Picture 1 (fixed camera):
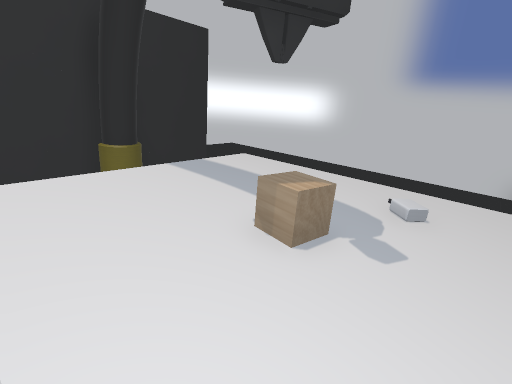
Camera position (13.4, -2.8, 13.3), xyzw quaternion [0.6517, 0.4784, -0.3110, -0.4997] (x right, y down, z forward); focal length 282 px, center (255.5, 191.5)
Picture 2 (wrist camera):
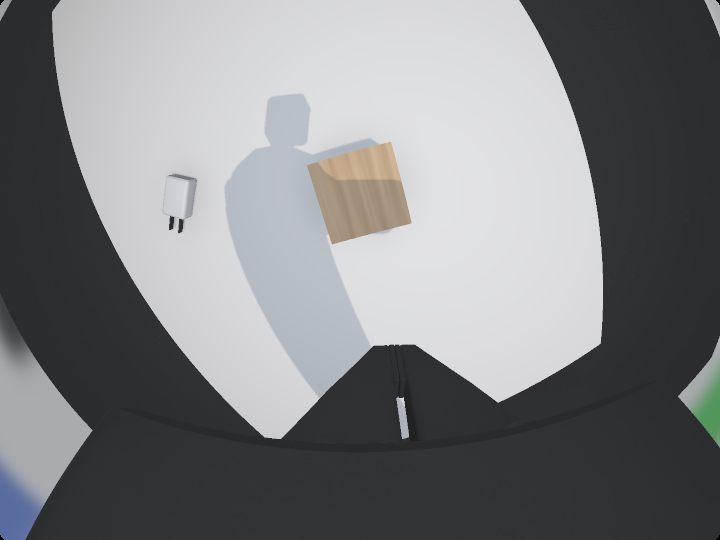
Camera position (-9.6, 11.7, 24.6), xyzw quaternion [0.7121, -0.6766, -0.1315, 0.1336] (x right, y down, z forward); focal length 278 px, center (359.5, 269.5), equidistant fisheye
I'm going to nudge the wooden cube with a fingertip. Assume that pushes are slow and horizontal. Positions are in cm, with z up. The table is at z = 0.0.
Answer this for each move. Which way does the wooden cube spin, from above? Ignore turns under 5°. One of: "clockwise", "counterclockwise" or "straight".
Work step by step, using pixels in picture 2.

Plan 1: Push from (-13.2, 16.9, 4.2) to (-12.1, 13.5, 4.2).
Center of mass: (360, 189)
Path: (290, 211) to (335, 197)
The line of the push goes through the center of mass.
That leaves almost no lever to turn it.
Answer: straight
